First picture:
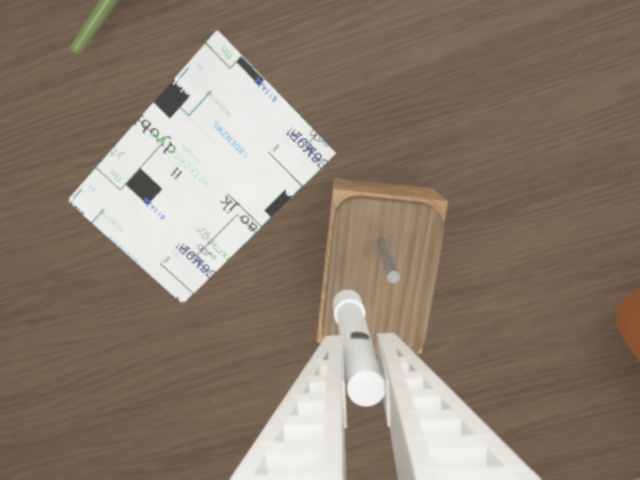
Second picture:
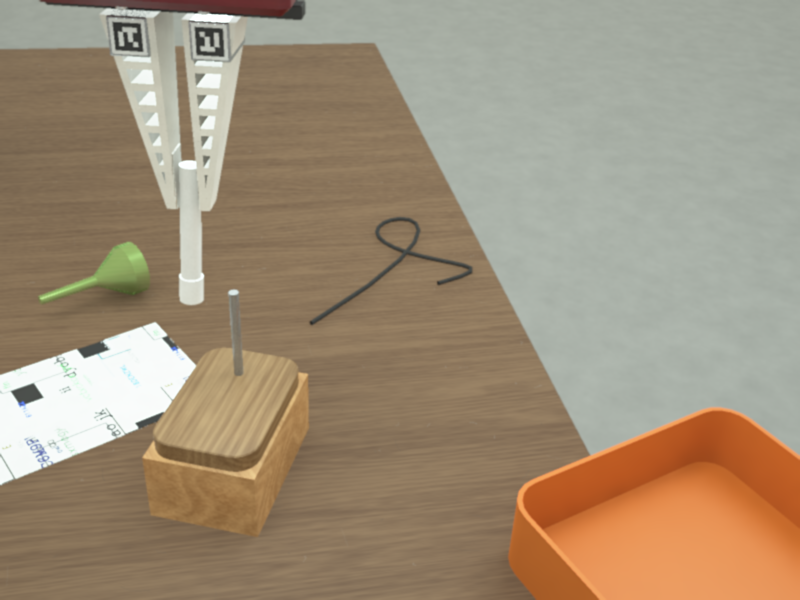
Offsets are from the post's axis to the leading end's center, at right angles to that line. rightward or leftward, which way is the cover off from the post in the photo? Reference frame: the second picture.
leftward
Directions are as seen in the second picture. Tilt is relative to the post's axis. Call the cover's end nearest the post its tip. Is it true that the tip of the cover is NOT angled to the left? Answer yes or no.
no
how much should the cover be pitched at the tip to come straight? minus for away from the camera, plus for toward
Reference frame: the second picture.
-3°
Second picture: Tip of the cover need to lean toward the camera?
No
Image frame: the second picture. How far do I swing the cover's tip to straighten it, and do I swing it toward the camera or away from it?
3°, away from the camera
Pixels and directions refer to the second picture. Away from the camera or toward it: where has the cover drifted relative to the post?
Toward it
